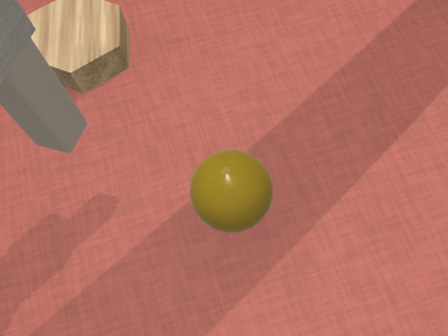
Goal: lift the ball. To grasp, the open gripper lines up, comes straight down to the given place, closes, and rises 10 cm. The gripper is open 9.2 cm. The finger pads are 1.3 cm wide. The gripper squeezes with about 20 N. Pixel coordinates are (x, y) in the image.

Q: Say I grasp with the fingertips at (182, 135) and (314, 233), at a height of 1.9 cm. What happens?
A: It's held firmly, and lifts cleanly.
